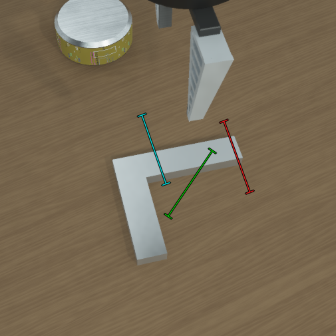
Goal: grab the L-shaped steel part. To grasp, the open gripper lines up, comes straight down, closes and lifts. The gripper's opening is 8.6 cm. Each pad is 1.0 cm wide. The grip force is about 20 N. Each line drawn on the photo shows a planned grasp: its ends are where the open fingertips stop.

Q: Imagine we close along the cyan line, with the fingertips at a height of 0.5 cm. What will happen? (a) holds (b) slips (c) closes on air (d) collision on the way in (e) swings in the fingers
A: a
